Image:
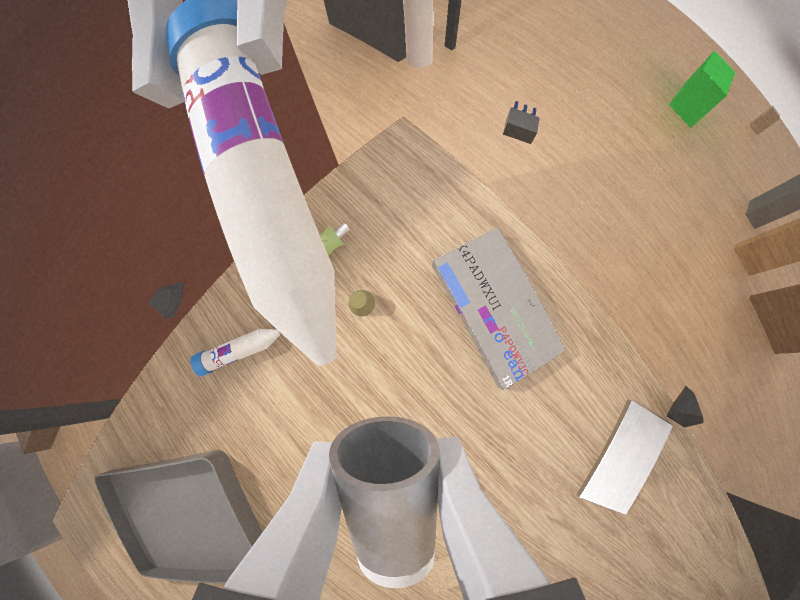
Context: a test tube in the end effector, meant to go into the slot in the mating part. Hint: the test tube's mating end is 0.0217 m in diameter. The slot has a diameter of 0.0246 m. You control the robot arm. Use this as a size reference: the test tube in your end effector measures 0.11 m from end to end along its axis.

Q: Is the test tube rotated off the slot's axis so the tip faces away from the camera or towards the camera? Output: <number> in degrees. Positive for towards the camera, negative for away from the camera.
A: 12
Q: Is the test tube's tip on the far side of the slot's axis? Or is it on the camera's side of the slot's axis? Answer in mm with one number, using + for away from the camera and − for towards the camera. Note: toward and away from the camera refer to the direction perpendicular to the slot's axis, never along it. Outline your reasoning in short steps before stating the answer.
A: Tip at (327, 360), slot at (383, 449)
Gap along the axis ≈ 23.5 mm
Pushed straight in, it lands at (339, 432)
Its miss has a component of 22.5 px away from the camera
Scale that way ≈ 2.38 px/mm
Offset = 22.5 / 2.38 = 9.5 mm
=> 9.5
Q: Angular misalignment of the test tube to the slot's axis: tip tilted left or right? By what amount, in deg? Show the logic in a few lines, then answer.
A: Tip at (327, 360)
50 mm back along its center line: (250, 177)
If it were straight, that would be at (307, 150)
The difference has a component of 65.1 px left
At about 4.17 px/mm, that's 65.1 / 4.17 = 15.6 mm
Its rear end leans asin(15.6 / 50) = 18° that way, so its tip points right
=> 18 degrees right
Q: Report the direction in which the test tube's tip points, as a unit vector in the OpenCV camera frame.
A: [0.38, 0.91, 0.15]
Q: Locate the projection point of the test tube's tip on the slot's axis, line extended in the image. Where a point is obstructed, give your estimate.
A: (376, 374)
